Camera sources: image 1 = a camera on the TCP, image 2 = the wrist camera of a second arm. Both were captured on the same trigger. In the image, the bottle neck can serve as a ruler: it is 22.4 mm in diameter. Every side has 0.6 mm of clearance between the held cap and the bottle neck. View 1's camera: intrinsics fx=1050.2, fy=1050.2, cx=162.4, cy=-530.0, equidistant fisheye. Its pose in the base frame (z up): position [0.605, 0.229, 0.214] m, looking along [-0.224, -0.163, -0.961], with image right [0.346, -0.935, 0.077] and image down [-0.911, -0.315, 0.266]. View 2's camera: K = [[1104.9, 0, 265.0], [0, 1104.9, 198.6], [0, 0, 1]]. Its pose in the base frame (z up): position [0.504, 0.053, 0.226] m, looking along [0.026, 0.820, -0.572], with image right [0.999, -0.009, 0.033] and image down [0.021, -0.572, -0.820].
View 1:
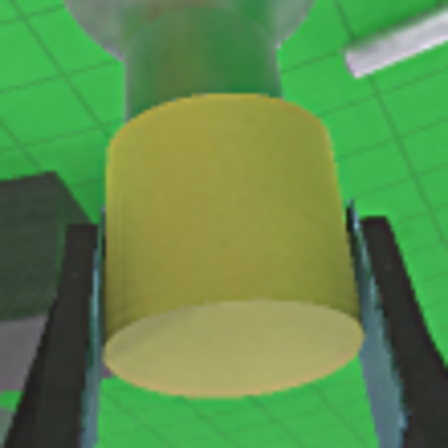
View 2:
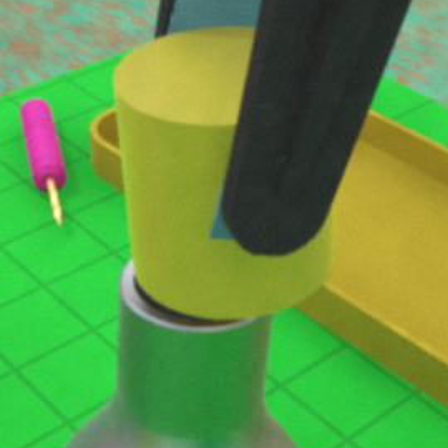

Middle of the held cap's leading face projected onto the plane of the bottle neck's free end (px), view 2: [231, 280]
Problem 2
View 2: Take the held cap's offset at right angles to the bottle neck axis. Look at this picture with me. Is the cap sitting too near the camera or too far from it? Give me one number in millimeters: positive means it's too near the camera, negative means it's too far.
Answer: -0.8 mm
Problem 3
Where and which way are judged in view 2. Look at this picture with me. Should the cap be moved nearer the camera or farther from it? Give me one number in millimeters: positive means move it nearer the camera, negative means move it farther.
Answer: +0.8 mm
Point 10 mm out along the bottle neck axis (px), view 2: [201, 221]
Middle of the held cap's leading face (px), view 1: [219, 156]
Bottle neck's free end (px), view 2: [197, 281]
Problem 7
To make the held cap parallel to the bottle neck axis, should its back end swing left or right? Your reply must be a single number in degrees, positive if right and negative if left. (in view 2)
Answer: 6
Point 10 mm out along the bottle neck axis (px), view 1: [213, 213]
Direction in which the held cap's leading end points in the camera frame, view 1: [-0.02, -0.30, 0.95]
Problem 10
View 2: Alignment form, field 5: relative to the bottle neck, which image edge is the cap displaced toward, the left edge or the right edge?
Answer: Right edge
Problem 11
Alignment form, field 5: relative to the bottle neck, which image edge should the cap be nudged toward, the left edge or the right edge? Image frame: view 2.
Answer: Left edge
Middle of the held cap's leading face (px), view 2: [233, 257]
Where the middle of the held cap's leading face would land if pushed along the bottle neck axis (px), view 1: [217, 135]
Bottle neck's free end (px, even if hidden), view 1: [208, 158]
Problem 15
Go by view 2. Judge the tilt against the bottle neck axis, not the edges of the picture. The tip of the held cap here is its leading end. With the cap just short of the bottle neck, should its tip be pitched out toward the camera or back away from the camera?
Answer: Out toward the camera
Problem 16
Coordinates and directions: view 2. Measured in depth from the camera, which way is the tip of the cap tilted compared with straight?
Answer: Away from the camera
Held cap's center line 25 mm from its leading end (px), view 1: [231, 322]
